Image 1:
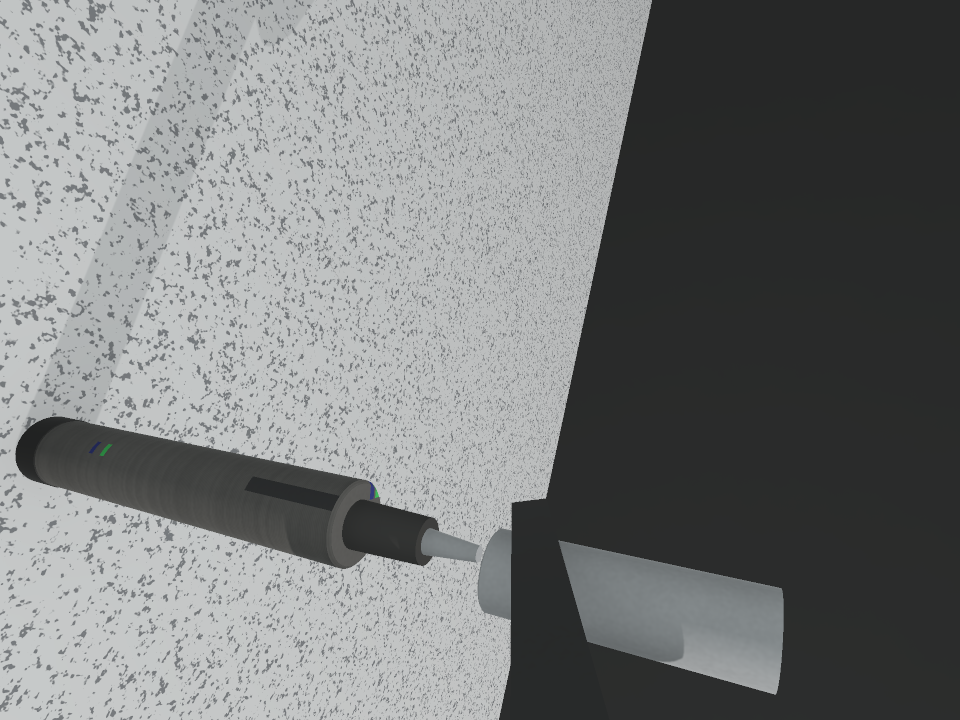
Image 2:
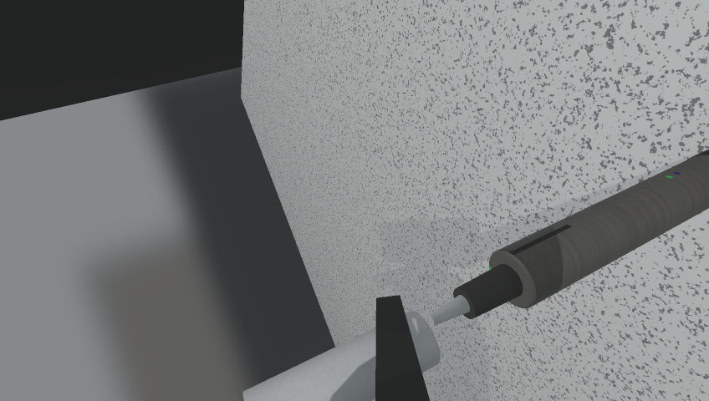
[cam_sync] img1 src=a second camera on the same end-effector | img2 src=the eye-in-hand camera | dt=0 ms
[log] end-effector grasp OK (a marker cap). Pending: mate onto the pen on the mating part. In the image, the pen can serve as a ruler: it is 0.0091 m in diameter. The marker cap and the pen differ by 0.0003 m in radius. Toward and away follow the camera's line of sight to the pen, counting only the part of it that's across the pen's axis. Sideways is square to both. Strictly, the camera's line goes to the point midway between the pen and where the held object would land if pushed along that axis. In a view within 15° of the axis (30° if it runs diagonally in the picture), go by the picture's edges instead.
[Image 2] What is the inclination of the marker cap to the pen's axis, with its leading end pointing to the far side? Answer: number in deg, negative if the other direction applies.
-0.3
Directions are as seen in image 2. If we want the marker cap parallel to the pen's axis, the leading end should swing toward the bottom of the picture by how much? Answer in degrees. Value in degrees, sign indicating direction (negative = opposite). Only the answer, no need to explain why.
-0.5
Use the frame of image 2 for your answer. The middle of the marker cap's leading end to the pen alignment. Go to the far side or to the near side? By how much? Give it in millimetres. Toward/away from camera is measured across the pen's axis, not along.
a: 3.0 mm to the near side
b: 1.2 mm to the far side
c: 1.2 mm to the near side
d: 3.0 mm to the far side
b
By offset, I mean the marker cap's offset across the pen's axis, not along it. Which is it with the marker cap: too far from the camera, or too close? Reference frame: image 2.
Too close to the camera, 1.2 mm.
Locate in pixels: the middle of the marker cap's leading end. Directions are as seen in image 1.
[493, 569]
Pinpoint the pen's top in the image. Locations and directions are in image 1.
[479, 554]
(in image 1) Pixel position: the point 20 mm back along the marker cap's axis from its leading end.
[619, 600]
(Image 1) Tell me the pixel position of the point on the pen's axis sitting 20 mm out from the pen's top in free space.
[598, 583]
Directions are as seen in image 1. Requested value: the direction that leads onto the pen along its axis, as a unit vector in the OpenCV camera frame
[-0.91, -0.08, 0.41]
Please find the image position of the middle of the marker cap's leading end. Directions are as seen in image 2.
[424, 336]
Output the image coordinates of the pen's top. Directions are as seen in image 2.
[430, 320]
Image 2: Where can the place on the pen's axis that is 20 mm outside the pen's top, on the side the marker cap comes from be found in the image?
[357, 358]
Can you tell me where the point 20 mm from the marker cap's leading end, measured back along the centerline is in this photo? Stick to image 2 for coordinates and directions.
[346, 376]
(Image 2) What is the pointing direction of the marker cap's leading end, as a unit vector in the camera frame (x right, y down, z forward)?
[0.89, -0.32, 0.32]
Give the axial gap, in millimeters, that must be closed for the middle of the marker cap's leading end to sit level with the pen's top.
3.9 mm
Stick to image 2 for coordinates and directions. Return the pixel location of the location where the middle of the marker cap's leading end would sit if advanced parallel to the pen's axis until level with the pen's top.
[437, 329]
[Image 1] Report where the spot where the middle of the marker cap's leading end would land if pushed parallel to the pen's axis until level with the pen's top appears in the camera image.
[471, 564]
